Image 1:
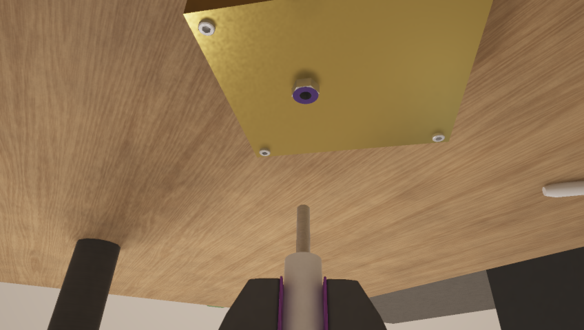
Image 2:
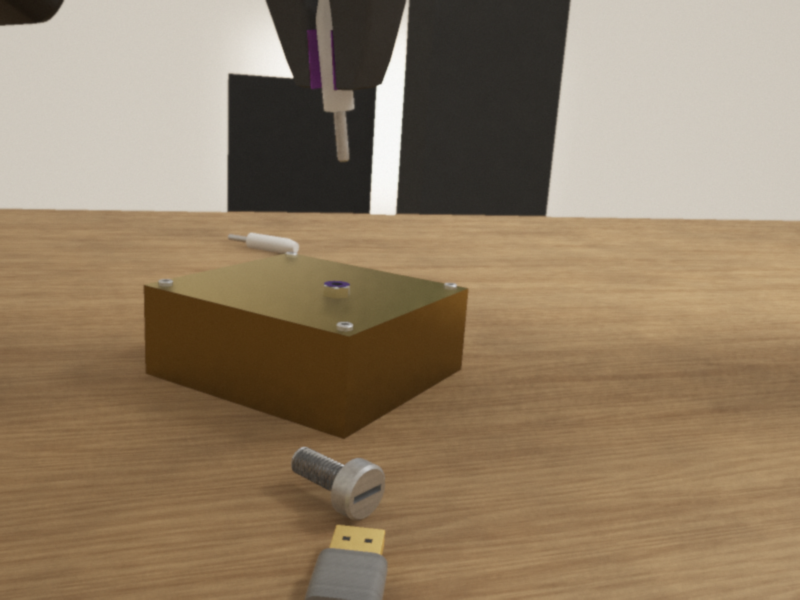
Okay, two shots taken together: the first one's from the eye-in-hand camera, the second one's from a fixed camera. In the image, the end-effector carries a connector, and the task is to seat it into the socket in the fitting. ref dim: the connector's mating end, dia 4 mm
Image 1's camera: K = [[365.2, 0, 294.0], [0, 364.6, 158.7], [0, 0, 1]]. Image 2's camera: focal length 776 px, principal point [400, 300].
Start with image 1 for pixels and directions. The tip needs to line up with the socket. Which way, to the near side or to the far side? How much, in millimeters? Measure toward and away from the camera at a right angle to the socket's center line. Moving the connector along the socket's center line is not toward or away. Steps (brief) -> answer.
Image 1: tip at [303, 206], socket at [305, 95]
Image 2: tip at [343, 160], socket at [336, 284]
Let g be the gap along the axis, d the offset away from image 1's camera, and s the offset to the right in image 1
s ≈ -0.6 mm
In image 1 it looks 34.0 mm out along the axis: 0.75 g + 0.66 d = 34.0
In image 2 it looks 0.5 mm across the axis (right is positive): 0.69 d - 0.72 s = 0.5
Solving: g = 45.2 mm, d = 0.1 mm
Answer: Near side, 0.1 mm
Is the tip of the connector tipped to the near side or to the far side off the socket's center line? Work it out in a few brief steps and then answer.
If it were straight, the connector would be seen about 66° from end-on
It's seen about 55° from end-on
Its back end leans 66 - 55 = 11° to the near side, so its tip points to the far side
Answer: Far side
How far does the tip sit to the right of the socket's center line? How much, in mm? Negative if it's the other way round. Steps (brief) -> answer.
Tip at [303, 206], socket at [305, 95]
Gap along the axis ≈ 45.2 mm
Pushed straight in, it lands at [304, 95]
Its miss has a component of 1.6 px left
Scale that way ≈ 2.67 px/mm
Offset = 1.6 / 2.67 = 0.6 mm
Answer: -0.6
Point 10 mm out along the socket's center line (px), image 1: [305, 116]
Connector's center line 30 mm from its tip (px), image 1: [302, 304]
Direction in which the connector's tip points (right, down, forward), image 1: [0.02, -0.74, 0.67]
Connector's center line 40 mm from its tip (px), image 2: [333, 42]
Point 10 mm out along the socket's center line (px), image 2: [338, 257]
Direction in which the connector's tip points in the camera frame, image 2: [0.06, 0.92, 0.39]
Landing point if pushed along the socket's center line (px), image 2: [338, 284]
